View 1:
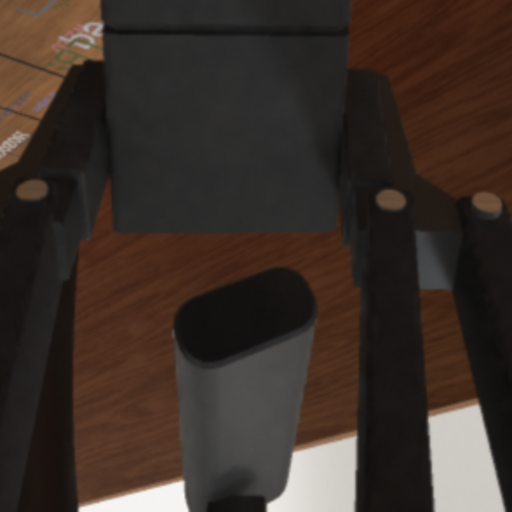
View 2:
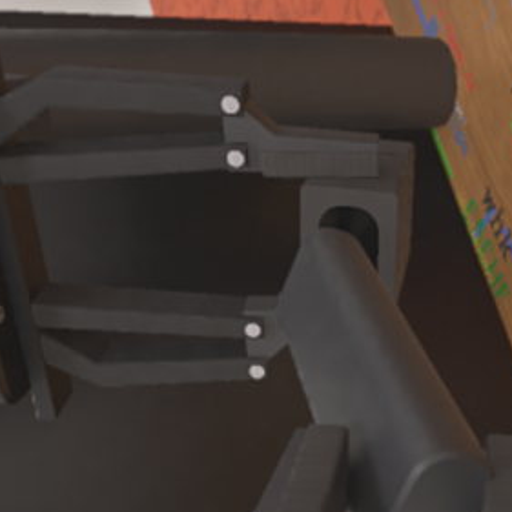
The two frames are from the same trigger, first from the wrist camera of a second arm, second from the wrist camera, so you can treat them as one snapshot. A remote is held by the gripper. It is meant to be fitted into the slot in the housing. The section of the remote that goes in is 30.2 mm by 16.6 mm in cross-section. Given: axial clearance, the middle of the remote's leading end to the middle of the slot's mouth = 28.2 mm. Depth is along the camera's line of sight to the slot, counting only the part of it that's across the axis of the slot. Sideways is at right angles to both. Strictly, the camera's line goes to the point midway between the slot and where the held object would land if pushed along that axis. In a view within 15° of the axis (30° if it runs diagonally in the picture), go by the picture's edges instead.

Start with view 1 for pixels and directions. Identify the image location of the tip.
(246, 313)
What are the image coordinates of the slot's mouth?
(227, 189)
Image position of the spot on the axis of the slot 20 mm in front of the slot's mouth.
(227, 269)
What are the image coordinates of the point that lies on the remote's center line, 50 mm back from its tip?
(241, 409)
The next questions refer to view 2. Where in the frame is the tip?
(318, 279)
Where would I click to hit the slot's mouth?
(348, 257)
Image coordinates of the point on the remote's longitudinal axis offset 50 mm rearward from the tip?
(361, 371)
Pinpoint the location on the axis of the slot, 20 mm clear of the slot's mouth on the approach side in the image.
(337, 283)
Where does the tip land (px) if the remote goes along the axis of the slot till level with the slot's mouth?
(336, 242)
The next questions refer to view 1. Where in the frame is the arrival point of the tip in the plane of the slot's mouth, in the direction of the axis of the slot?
(248, 199)
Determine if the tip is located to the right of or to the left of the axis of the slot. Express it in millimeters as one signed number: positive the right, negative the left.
+4
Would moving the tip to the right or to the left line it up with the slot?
Left
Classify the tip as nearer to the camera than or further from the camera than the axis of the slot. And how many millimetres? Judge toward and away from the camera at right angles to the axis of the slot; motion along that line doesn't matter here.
Nearer, 4 mm
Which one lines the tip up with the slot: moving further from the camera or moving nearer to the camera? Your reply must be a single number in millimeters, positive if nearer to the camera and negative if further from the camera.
-4
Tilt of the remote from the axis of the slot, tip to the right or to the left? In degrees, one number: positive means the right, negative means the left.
+1
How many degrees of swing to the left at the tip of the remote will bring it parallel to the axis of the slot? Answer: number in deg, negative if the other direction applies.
+1
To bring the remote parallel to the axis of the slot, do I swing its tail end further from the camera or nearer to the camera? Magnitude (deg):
Nearer, 21°
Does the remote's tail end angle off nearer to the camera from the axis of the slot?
No
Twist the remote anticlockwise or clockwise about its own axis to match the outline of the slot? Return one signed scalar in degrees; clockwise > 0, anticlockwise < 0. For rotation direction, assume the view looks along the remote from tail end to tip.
-22
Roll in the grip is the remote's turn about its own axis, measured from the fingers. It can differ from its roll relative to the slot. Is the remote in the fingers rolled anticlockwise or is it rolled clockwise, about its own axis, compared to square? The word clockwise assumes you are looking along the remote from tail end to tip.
Clockwise
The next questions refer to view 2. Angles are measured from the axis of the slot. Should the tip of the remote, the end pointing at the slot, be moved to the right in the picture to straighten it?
Yes
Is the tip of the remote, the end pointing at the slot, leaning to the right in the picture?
No
